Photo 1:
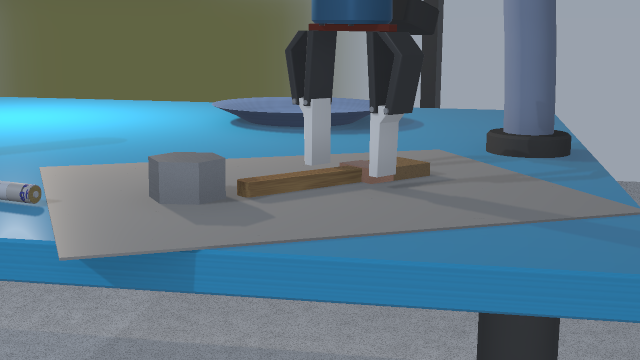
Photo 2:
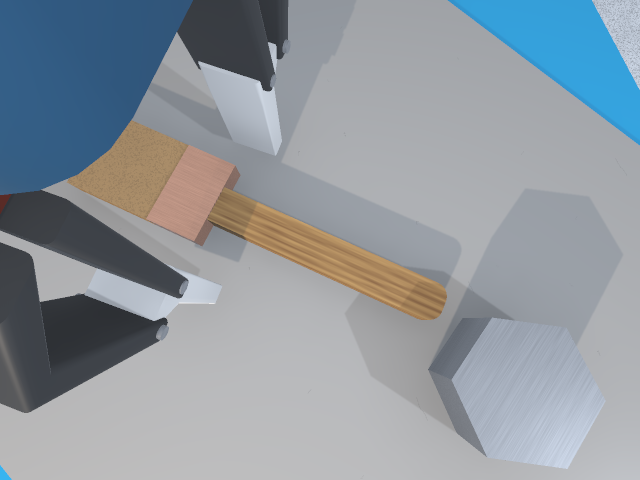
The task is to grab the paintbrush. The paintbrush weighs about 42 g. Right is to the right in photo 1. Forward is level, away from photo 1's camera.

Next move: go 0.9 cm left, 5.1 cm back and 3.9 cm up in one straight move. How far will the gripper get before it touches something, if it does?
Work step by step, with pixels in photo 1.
Path of the gripper's tip: (348, 169) to (340, 130)
Height above the table: 1.1 cm to 5.0 cm
Nothing is in the way.
Answer: All the way
